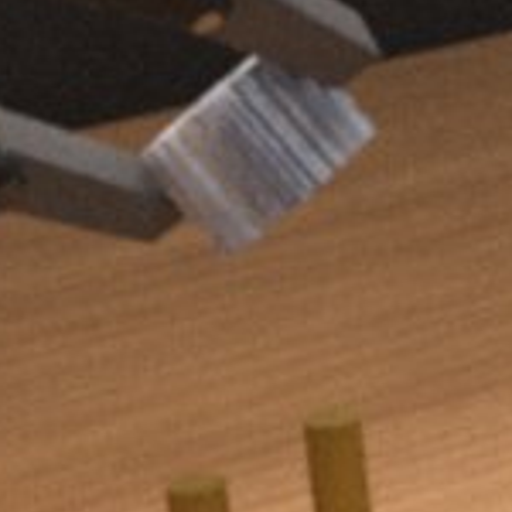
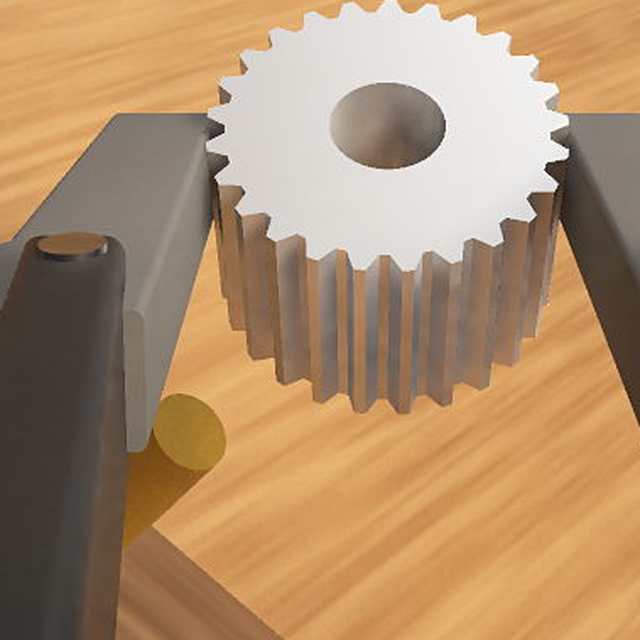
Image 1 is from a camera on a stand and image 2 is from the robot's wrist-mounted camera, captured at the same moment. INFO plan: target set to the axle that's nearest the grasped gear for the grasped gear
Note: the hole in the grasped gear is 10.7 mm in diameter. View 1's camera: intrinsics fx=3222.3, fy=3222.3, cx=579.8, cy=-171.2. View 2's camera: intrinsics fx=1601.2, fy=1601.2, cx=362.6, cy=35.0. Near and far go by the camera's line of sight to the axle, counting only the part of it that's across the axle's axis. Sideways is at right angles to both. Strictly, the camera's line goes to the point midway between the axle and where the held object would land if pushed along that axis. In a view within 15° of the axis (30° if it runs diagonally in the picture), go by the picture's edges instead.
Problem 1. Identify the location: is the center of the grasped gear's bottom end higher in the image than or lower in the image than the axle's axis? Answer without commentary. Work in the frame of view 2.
Lower
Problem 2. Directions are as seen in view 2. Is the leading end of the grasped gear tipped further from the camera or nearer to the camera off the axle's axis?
Further
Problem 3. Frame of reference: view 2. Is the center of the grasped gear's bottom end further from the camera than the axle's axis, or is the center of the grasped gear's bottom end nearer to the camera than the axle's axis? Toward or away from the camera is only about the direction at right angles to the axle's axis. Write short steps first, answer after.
View 2: leading end at (385,272), axle at (189,431)
View 1: leading end at (299,193), axle at (331,418)
Let g be the gap along the axis, d the offset away from view 2's camera, and s the offset downward in view 2
s ≈ 2.2 mm
In view 2 it looks 24.6 mm out along the axis: 0.67 g + 0.74 d - 0.01 s = 24.6
In view 1 it looks 37.3 mm out along the axis: 0.96 g + 0.18 d - 0.21 s = 37.3
Solving: g = 39.9 mm, d = -2.8 mm
Answer: Nearer
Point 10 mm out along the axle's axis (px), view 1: (324,361)
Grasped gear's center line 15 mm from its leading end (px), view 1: (241,125)
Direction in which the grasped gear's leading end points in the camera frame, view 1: [0.64, 0.76, 0.04]
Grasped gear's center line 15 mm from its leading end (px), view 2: (386,175)
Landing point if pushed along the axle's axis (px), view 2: (188,459)
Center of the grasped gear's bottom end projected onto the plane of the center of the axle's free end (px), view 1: (327,425)
